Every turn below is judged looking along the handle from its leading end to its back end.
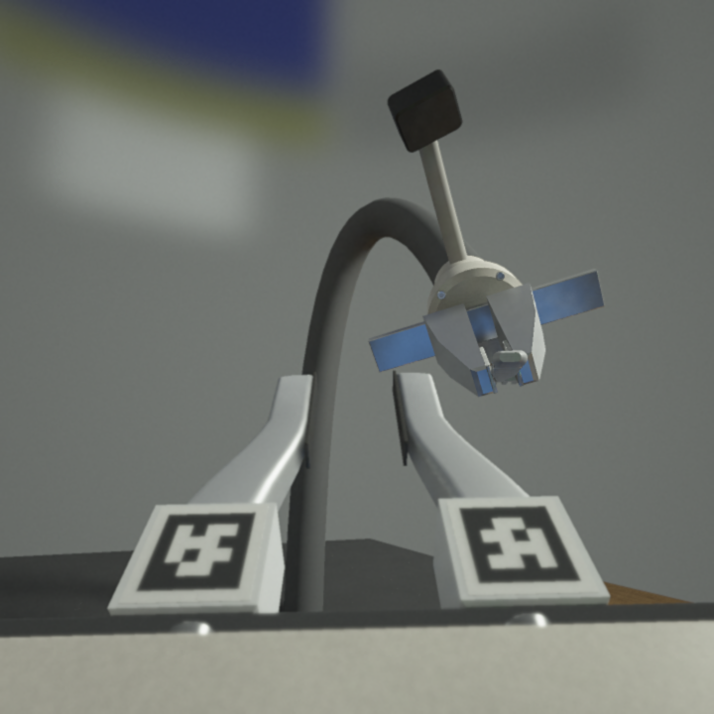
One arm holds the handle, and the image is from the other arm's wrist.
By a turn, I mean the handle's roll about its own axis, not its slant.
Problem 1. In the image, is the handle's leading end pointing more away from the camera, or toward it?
Toward
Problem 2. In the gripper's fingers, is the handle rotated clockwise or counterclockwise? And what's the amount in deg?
Clockwise, 14°
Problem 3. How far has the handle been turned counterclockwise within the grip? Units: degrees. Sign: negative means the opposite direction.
-14
